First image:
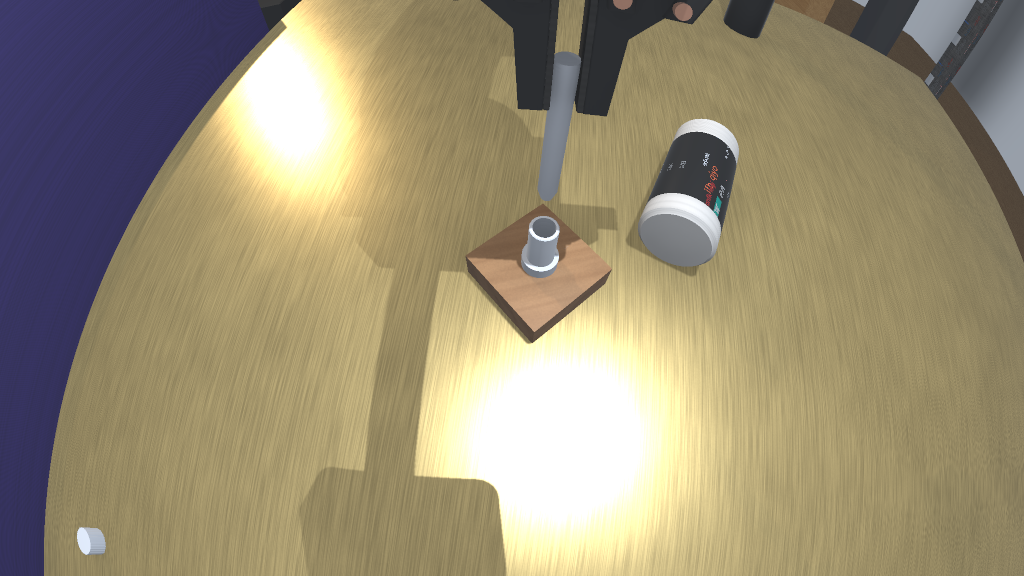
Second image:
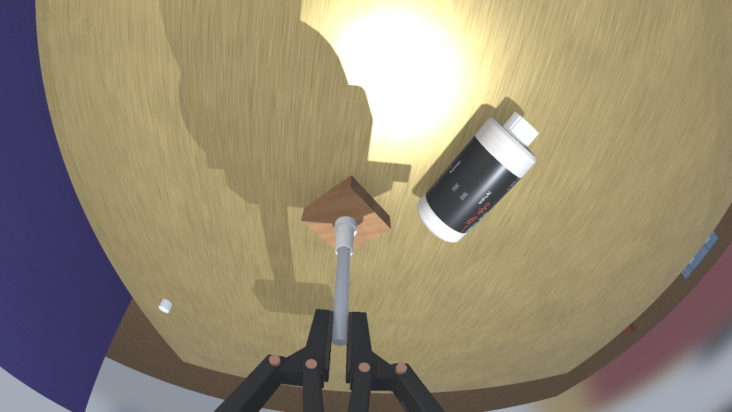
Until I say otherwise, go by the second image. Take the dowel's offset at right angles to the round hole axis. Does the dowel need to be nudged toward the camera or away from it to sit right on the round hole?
Away from it
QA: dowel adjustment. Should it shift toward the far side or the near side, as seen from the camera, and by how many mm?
Far side, 9.9 mm
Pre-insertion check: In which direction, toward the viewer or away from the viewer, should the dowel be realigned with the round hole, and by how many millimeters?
Away from the viewer, 9.9 mm
